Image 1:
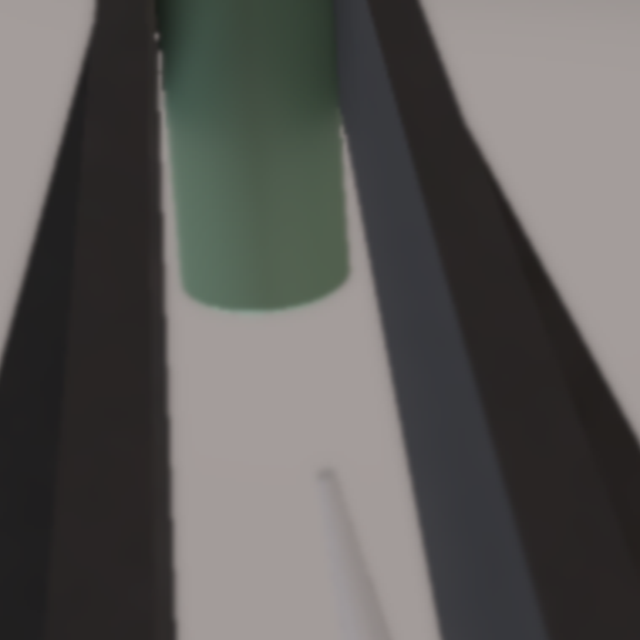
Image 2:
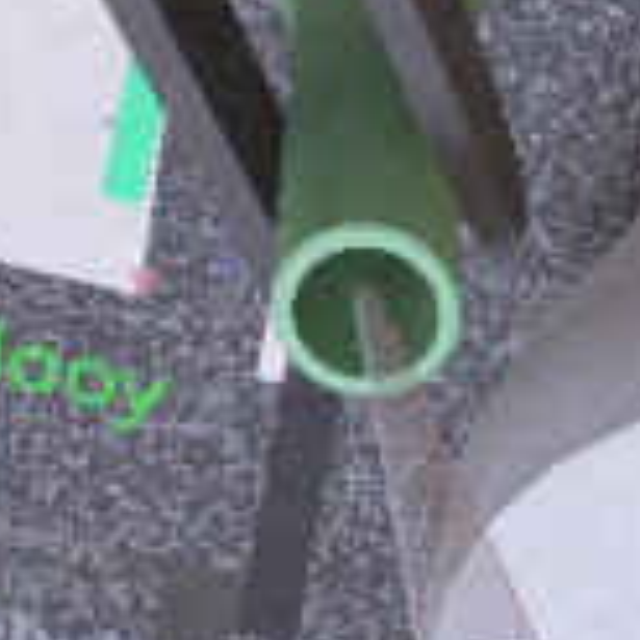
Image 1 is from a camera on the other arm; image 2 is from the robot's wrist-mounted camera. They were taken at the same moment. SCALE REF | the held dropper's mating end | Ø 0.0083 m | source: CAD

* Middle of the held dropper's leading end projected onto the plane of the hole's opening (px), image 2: [368, 205]
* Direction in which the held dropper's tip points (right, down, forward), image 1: [-0.20, -0.89, -0.40]
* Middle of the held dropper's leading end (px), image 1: [326, 473]
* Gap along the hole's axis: 14.0 mm

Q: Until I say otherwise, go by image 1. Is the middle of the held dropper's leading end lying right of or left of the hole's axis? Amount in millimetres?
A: Right, 3.7 mm

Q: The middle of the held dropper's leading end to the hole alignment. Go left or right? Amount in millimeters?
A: Left, 3.7 mm

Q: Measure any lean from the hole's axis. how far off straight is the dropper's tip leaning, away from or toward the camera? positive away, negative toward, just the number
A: -8°

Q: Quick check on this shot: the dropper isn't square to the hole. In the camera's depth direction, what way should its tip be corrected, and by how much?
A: Away from the camera, 8°

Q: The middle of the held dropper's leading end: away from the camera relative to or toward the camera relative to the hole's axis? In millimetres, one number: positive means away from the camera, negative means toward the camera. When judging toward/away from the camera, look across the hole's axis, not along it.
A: -8.0

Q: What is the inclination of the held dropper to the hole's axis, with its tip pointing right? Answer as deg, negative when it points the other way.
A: -8

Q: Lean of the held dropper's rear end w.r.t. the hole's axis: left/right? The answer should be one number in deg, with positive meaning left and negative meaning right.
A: -8
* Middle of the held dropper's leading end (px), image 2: [365, 294]
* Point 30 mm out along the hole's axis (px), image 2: [358, 522]
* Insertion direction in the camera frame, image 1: [-0.07, -0.96, -0.27]
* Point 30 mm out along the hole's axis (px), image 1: [290, 596]
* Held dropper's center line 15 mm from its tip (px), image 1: [360, 615]
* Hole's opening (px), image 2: [366, 314]
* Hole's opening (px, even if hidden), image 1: [266, 279]
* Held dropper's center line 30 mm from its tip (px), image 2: [443, 544]
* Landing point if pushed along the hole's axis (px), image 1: [314, 316]
